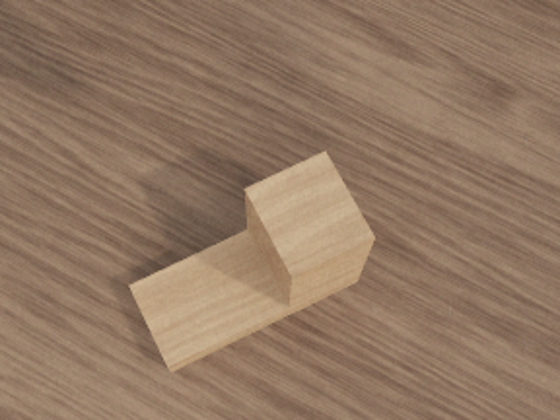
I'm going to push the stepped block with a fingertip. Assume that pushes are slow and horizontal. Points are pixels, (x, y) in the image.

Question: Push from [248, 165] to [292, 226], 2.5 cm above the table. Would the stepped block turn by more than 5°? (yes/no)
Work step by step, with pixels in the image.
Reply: In the image, it goes mostly down.
The center of mass is at [278, 256].
The push's line passes right of the center of mass.
Pushing down, right of the center of mass, turns it clockwise.
Answer: yes
